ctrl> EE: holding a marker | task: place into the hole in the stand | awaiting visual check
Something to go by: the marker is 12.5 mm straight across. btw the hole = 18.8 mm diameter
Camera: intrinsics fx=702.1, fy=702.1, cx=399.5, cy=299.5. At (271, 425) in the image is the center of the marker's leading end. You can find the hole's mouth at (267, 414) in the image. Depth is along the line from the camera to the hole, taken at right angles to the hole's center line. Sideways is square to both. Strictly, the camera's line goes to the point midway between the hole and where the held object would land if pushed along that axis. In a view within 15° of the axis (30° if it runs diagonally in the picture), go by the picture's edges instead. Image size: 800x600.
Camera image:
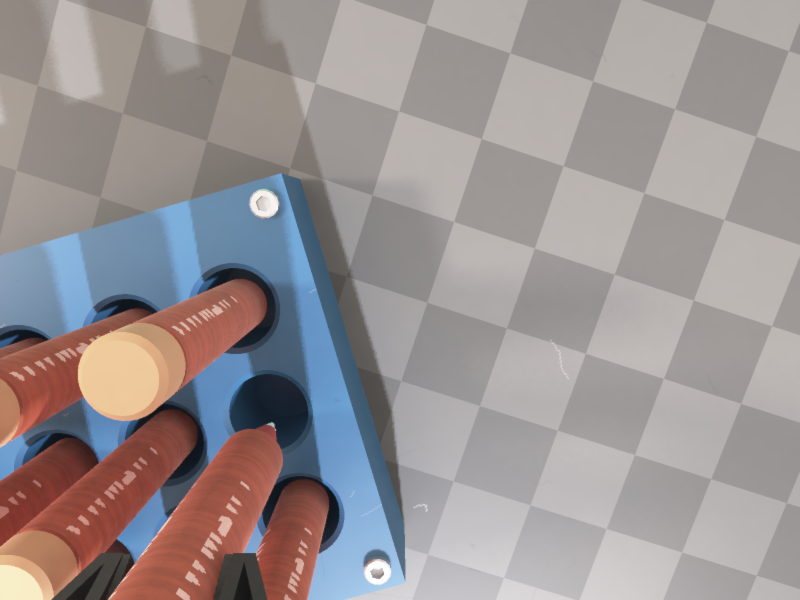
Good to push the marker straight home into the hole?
Yes. It's lined up and straight, so guide it straight in.
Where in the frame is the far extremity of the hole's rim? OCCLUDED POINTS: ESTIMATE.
(247, 447)
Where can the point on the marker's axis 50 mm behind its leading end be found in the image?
(215, 519)
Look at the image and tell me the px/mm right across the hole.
4.3
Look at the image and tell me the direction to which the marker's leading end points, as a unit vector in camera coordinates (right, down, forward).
[0.00, -0.13, 0.99]
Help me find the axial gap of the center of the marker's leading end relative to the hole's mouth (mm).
2.1 mm
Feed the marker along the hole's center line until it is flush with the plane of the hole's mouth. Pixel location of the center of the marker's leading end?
(273, 422)
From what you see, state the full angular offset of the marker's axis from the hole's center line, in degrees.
0°
